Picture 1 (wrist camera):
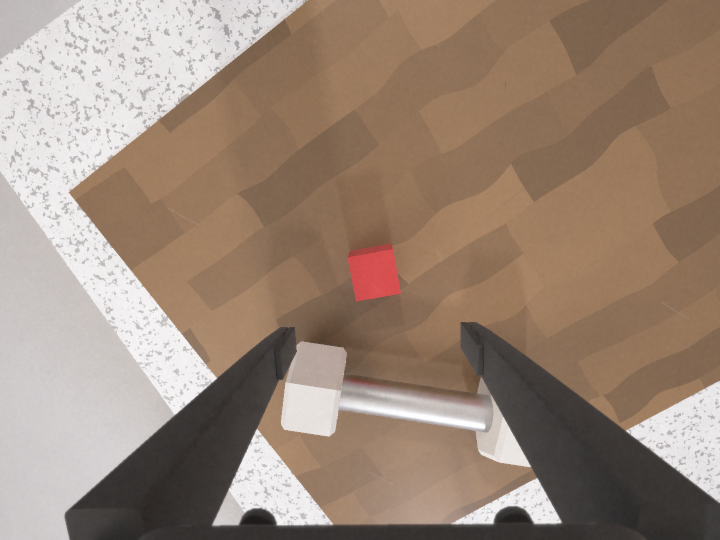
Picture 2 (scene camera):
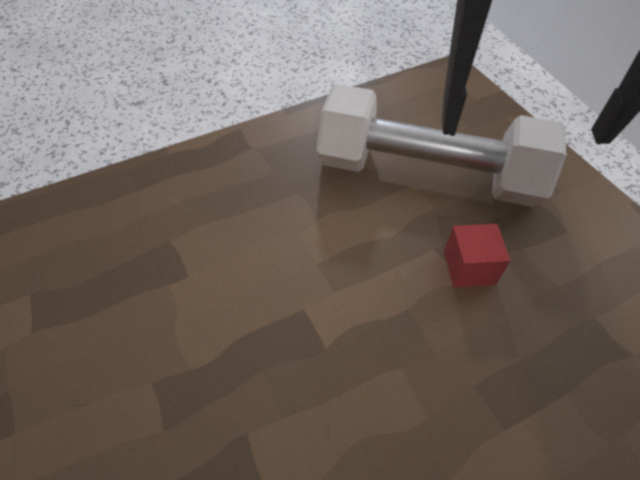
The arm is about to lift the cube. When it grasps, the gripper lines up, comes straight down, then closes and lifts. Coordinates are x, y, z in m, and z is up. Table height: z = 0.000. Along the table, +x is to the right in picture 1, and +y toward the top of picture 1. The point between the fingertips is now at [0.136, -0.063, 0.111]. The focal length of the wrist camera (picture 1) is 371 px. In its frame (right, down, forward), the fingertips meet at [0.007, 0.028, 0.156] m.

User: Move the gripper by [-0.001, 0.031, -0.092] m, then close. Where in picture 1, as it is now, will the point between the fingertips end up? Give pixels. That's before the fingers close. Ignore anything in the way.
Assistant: [374, 239]

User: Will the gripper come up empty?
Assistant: Yes
